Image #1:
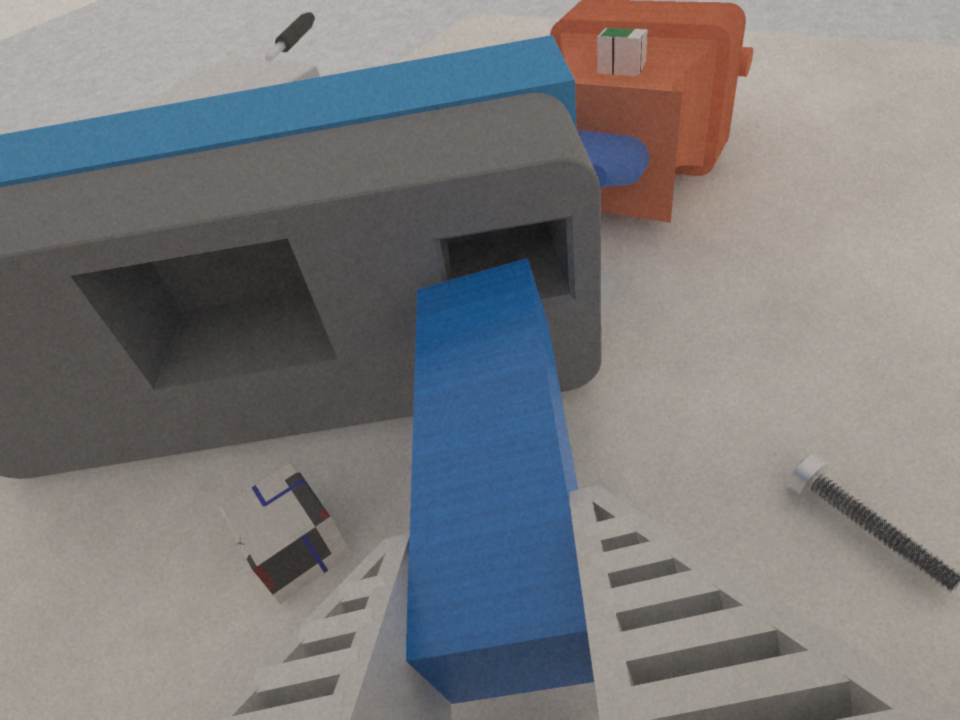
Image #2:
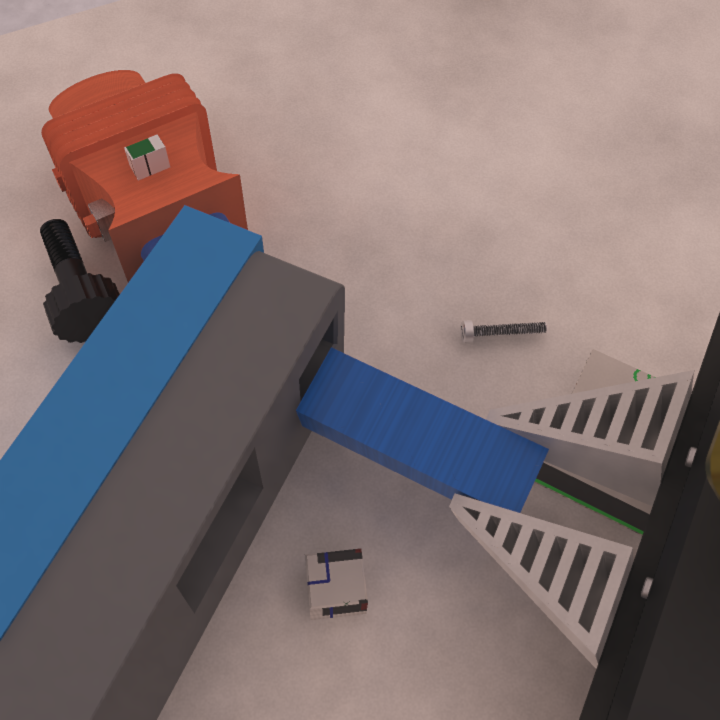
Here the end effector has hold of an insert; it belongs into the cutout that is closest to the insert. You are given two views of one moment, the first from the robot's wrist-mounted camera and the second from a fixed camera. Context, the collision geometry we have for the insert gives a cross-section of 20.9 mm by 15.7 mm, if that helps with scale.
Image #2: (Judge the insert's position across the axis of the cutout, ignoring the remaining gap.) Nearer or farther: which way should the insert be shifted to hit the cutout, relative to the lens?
Nearer

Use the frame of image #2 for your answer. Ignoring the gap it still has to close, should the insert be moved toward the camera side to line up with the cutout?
Yes

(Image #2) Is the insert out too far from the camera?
Yes

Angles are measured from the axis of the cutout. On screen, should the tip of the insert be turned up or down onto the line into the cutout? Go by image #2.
down

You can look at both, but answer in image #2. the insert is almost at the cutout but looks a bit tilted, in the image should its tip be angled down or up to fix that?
its tip should be angled down.

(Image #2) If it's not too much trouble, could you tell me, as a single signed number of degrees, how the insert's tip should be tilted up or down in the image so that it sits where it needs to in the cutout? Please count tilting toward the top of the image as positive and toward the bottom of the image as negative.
-2.4°

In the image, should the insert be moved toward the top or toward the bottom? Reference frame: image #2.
Top
